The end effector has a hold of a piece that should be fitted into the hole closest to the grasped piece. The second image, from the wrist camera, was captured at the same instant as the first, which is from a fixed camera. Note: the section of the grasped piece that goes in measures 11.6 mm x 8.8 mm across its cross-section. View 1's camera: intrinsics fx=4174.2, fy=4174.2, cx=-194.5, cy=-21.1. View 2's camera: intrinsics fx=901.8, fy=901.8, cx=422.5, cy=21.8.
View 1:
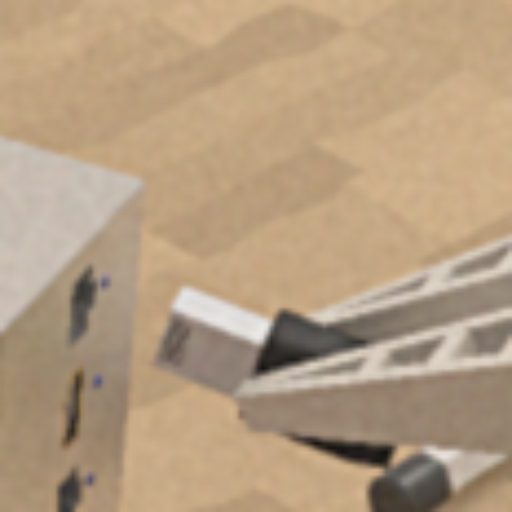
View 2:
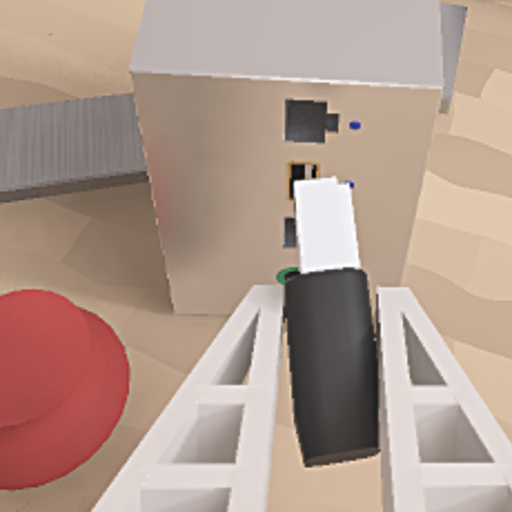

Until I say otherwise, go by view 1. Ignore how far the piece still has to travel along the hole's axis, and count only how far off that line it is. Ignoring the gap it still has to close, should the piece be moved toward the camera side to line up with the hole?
Yes

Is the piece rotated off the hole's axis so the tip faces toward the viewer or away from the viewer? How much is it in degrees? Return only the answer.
Toward, 14 degrees

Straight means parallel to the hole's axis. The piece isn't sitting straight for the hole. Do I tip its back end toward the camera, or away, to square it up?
Toward

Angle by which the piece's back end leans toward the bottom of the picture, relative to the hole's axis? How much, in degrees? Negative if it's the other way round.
4
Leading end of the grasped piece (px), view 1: [167, 325]
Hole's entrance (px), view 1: [80, 307]
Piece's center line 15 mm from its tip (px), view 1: [258, 362]
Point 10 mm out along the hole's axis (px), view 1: [138, 326]
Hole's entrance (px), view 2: [305, 121]
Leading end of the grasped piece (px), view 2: [314, 191]
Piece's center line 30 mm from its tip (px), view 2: [335, 388]
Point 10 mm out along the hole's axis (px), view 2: [301, 171]
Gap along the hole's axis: 13.8 mm
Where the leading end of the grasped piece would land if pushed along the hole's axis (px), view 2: [319, 122]
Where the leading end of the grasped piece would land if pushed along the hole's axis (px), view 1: [86, 300]
